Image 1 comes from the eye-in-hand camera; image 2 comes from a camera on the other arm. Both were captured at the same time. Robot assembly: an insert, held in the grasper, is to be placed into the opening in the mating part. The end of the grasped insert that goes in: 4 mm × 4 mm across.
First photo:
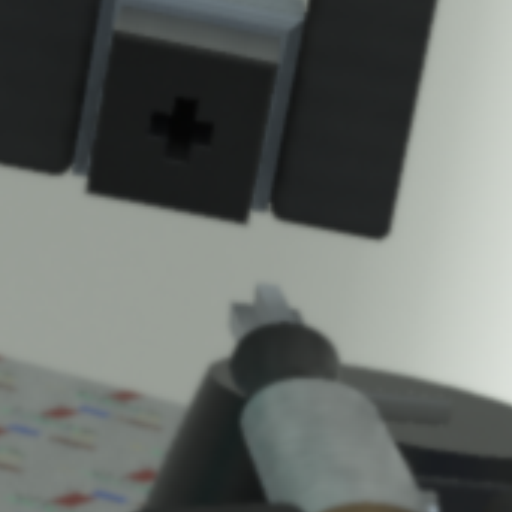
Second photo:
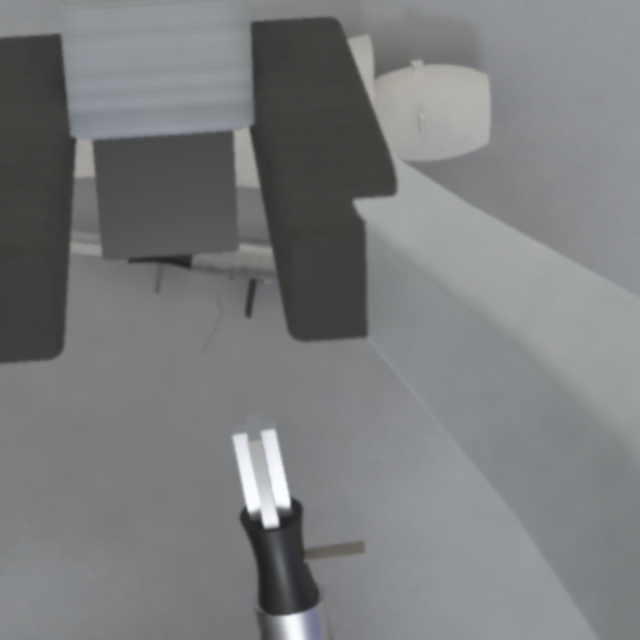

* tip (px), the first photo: (262, 315)
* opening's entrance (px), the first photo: (181, 129)
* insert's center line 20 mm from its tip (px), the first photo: (307, 416)
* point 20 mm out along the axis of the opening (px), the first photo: (169, 190)
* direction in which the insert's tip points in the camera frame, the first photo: [-0.17, -0.35, 0.92]
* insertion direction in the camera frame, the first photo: [-0.04, -0.33, 0.94]
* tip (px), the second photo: (253, 427)
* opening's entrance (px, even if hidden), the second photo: (168, 223)
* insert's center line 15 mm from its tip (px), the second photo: (278, 547)
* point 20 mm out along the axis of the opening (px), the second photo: (181, 414)
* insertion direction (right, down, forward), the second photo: [-0.04, -0.90, -0.43]
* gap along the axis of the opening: 25.9 mm
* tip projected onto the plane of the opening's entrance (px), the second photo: (243, 188)
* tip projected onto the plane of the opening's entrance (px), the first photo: (266, 222)
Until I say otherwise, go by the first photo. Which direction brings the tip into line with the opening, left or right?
left
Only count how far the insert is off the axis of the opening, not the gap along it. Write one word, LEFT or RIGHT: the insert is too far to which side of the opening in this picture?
RIGHT
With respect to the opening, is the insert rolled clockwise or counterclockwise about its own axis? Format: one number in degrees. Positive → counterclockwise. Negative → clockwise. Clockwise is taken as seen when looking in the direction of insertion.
3
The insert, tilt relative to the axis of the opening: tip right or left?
left
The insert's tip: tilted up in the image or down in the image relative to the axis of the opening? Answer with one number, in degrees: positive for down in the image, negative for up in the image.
-2
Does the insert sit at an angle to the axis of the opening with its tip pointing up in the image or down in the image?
up
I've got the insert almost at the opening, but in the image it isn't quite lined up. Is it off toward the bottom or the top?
bottom
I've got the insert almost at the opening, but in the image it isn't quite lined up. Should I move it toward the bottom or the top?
top
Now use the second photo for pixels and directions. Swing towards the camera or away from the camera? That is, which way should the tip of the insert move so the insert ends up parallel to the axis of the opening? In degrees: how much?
0°
